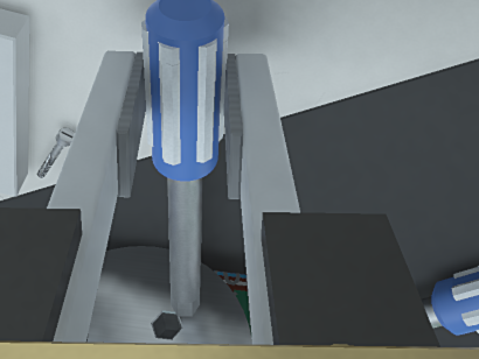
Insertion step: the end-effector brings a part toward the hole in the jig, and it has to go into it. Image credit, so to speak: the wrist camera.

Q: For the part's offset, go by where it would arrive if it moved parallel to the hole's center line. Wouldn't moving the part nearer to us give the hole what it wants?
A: Yes
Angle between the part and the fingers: 72.8°
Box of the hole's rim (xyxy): [152, 311, 181, 338]
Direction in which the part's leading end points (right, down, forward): [-0.02, 0.78, 0.63]
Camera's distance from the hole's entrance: 24.1 cm
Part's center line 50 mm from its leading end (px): [185, 217]
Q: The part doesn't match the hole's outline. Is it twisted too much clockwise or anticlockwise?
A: anticlockwise
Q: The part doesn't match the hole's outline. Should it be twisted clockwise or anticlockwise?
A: clockwise
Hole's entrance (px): [166, 325]
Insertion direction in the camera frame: [0.06, 0.78, 0.62]
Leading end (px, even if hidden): [185, 305]
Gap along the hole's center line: 1 mm
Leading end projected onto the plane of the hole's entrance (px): [185, 307]
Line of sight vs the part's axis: 28.8°
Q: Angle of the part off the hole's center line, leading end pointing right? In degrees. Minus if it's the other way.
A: -4.7
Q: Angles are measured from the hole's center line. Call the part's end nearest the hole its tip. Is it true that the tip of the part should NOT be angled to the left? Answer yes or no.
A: yes
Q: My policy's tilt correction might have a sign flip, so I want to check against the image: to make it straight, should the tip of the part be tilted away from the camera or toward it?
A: The tip should be tilted toward the camera.
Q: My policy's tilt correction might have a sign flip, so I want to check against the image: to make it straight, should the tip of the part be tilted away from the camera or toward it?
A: The tip should be tilted toward the camera.
